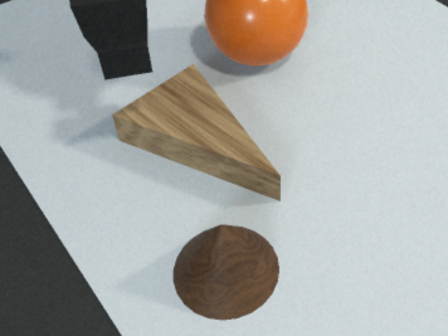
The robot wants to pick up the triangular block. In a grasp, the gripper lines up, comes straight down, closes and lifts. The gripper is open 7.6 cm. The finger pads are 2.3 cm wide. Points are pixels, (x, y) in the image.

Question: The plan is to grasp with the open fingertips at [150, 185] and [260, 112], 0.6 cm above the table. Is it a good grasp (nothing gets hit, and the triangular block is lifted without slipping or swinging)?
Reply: Yes.
